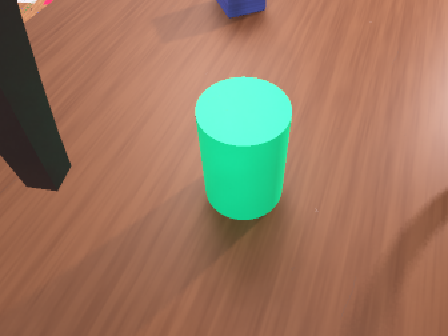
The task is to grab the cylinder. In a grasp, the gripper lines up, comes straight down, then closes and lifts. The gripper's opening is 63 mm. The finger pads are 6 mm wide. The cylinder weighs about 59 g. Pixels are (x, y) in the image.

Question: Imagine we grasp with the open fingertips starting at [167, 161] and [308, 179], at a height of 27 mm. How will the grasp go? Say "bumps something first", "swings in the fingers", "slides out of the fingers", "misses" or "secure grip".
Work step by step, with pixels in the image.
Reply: Way in: clear.
The fingers overlap it by 29 mm from their tips.
Width at the pads: 36 mm
Once gripped, the pads press on it about 20° from head-on.
Weight: about 59 g
Center of mass: [243, 151], 10 mm horizontally from the middle of where it's gripped
The pads can hold that.
Answer: secure grip
